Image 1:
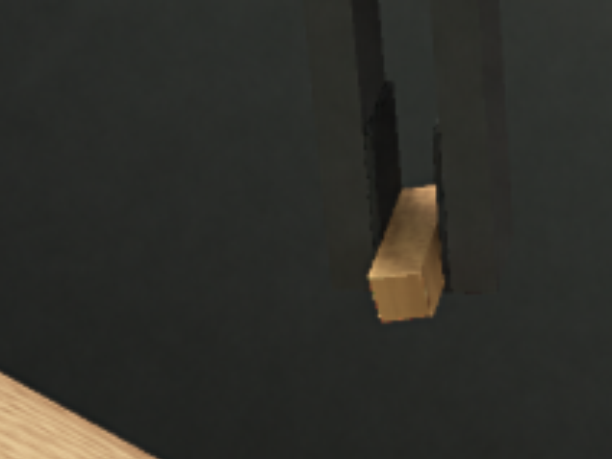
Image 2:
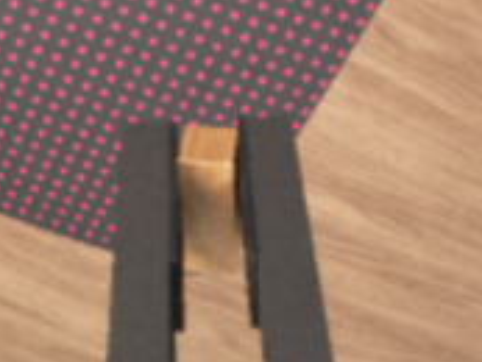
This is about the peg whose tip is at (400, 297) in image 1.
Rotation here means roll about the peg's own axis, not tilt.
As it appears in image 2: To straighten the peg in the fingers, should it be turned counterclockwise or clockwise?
Counterclockwise
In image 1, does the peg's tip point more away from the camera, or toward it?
Toward
